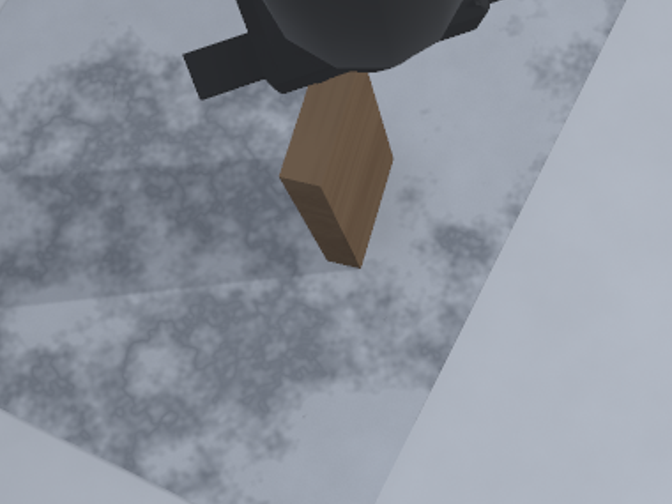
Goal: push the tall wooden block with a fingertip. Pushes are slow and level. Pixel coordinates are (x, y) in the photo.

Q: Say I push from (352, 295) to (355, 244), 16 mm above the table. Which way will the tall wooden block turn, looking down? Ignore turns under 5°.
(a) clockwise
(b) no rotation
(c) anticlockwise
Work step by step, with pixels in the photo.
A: In the photo, it goes mostly up.
The center of mass is at (343, 166). Projected to the push's height, it's at (356, 198).
The push's line passes through the center of mass.
Pushing up, through the center of mass, slides it with almost no turn.
Answer: b
